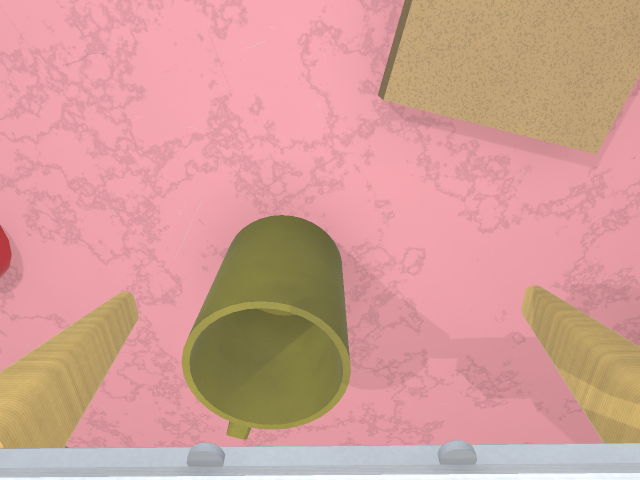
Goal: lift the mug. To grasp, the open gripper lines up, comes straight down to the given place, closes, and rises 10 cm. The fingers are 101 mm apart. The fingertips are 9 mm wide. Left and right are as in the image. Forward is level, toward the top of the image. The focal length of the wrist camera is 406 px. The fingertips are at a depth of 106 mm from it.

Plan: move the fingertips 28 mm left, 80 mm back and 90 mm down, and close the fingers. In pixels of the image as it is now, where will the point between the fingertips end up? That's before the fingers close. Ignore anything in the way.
[273, 327]

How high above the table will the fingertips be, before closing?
58 mm

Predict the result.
It's held firmly, and lifts cleanly.
